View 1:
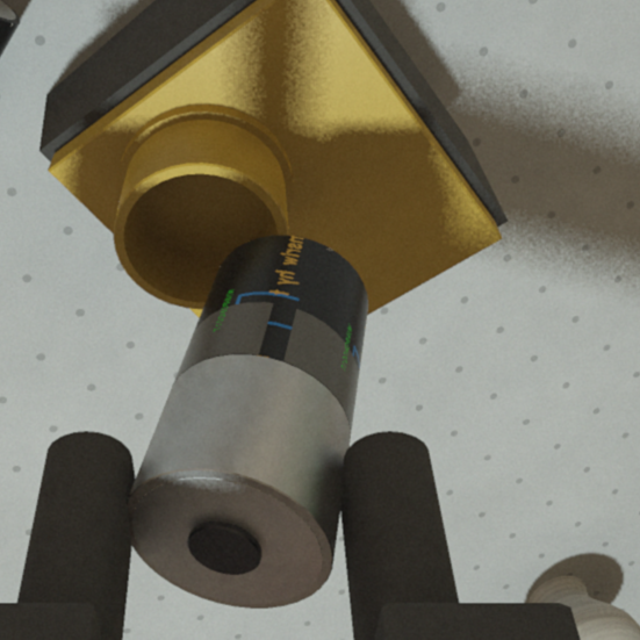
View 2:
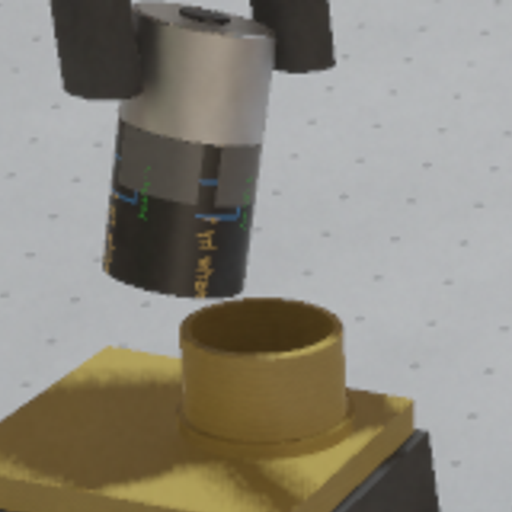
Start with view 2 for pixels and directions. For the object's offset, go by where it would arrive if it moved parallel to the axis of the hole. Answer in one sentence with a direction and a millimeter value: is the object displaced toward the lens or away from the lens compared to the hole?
It is displaced 3.1 mm toward the lens.
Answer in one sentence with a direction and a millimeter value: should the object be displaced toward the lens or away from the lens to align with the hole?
It should be displaced 3.1 mm away from the lens.
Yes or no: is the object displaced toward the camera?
Yes
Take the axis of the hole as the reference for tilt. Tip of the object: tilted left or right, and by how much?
Left by 10°
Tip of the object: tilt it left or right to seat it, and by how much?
Right by 10°
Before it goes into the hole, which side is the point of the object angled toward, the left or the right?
It's angled toward the left.
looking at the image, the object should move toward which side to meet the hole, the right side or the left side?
the right side
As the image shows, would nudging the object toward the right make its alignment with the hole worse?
No
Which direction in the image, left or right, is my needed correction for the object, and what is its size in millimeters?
Right, 19.9 mm
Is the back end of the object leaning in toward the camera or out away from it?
away
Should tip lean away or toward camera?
away
